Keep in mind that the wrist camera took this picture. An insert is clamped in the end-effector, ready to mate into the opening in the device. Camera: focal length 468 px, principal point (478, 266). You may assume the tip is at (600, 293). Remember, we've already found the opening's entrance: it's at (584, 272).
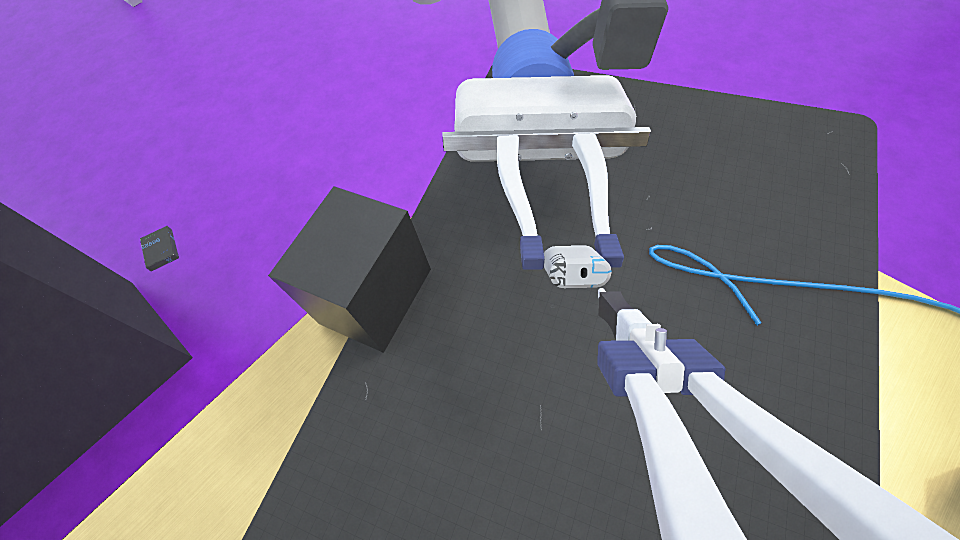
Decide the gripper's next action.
It's lined up and straight, so guide it straight in.
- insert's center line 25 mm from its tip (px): (620, 317)
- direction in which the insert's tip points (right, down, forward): [0.00, -0.26, 0.97]
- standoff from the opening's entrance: 29 mm
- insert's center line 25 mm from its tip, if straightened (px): (620, 317)
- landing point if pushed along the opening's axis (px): (584, 272)
